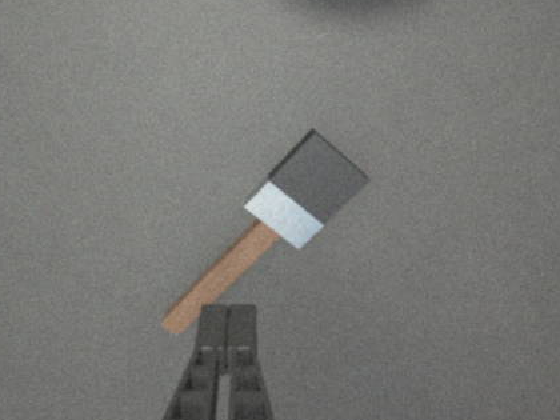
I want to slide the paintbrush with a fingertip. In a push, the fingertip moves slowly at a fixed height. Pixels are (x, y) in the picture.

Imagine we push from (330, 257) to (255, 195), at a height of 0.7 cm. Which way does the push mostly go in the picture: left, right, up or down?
left

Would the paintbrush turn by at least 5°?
Yes
